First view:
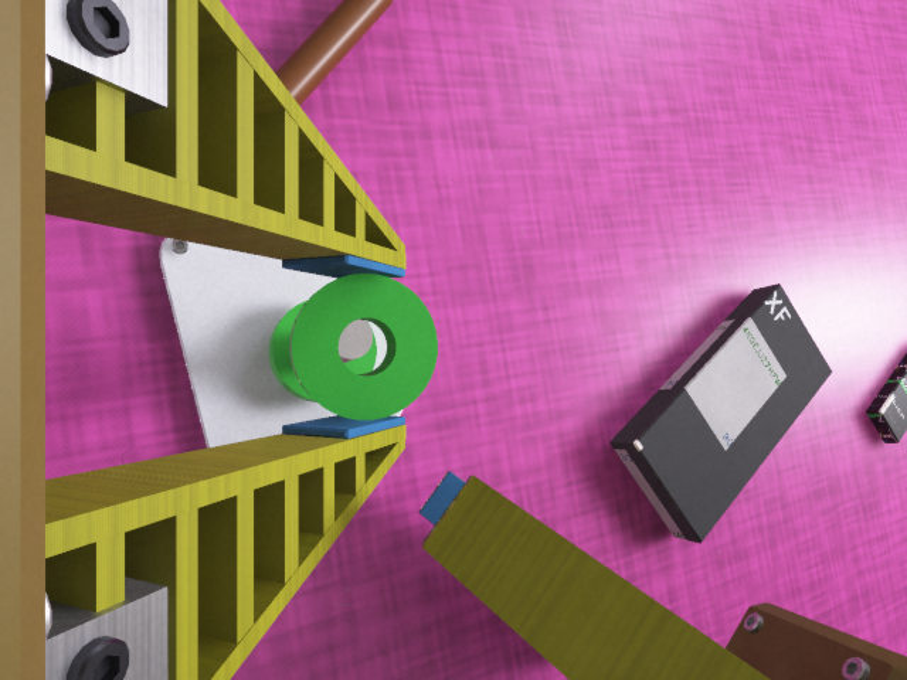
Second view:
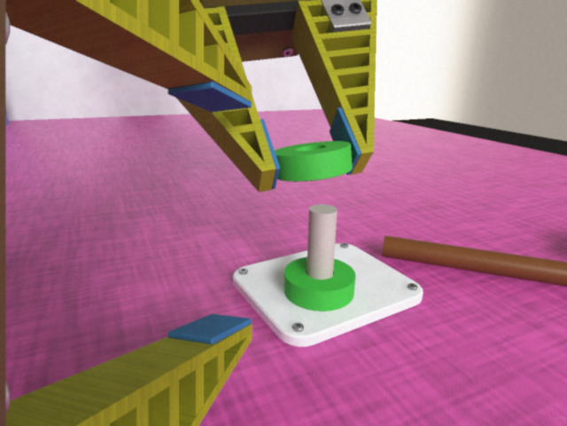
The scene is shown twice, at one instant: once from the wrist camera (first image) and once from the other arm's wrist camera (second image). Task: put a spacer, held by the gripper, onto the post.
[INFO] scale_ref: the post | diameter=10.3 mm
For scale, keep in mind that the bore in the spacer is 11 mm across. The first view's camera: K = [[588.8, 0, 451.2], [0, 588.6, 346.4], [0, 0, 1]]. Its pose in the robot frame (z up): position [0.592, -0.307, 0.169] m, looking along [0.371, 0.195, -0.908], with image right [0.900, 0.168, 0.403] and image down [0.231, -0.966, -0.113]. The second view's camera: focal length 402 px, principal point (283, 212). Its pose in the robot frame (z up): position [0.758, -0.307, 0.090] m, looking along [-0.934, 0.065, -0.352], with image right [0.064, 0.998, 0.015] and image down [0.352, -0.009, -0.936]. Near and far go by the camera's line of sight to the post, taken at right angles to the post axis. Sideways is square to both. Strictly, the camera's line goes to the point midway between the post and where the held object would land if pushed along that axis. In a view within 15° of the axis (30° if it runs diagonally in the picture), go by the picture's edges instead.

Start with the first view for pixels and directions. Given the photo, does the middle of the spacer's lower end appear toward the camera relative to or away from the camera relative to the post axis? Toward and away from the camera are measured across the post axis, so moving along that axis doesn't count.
toward
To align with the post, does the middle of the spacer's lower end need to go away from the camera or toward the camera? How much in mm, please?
3.2 mm away
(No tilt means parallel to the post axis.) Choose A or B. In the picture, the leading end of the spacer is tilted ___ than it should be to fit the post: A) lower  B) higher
B
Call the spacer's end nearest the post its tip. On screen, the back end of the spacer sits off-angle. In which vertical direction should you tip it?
Up
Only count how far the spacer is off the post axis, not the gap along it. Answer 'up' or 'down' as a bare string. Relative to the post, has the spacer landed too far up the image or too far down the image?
down
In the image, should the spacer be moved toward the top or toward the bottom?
Top
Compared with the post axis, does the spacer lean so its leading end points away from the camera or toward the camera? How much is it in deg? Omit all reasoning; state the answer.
8 degrees away
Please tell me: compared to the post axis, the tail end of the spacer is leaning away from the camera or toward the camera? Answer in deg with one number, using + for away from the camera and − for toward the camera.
-8
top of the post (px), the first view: (350, 336)
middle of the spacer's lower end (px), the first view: (360, 346)
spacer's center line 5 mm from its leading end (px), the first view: (364, 346)
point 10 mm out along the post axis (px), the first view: (362, 330)
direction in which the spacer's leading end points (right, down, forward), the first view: [-0.32, 0.00, 0.95]
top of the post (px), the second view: (323, 208)
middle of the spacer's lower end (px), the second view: (312, 172)
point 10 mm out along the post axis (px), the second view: (324, 182)
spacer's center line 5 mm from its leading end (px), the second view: (311, 158)
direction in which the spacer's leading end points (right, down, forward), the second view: [0.12, 0.95, 0.29]
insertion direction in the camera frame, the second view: [-0.01, 0.94, 0.35]
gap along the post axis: 13.7 mm
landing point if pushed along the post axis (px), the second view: (311, 208)
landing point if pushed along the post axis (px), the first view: (344, 353)
